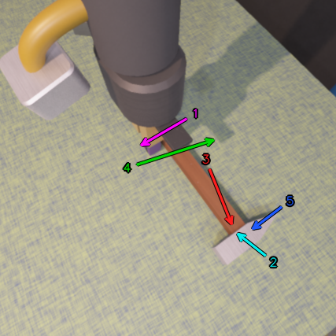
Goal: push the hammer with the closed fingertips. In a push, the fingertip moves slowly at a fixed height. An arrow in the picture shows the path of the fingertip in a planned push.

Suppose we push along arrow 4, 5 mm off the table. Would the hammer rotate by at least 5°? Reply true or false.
true

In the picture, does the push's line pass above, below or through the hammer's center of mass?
Above it

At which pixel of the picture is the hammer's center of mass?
(234, 229)

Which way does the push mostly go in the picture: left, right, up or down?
right

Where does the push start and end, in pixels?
From (137, 164) to (212, 140)
